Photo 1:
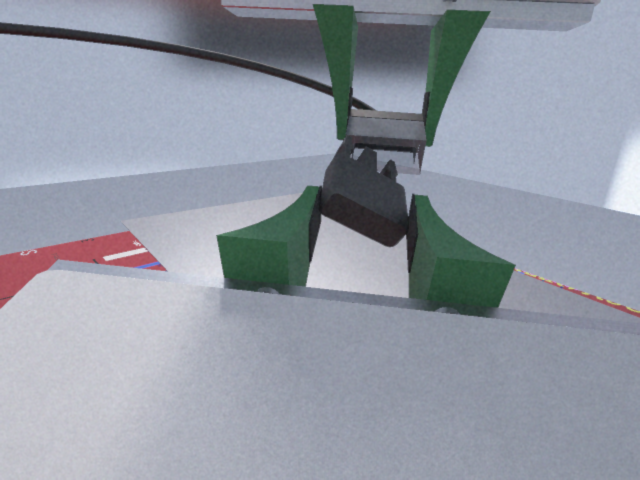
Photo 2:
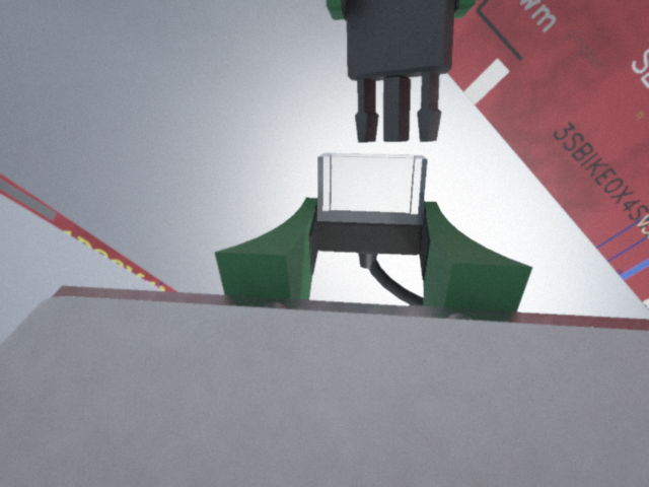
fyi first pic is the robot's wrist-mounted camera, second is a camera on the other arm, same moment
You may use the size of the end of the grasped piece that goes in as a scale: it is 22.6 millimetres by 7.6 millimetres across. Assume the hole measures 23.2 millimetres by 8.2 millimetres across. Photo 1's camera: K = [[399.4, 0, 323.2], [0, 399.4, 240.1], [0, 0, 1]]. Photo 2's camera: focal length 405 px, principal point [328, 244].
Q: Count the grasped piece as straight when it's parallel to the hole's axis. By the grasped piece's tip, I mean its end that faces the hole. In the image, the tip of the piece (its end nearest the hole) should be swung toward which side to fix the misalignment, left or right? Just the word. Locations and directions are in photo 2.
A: left

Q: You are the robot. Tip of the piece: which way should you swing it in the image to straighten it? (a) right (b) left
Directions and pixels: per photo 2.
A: b

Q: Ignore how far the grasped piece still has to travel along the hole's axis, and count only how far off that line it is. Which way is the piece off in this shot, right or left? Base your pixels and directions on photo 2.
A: It's off to the right.

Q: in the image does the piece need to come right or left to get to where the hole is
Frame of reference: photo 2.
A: left

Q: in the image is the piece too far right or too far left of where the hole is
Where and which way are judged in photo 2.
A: too far right
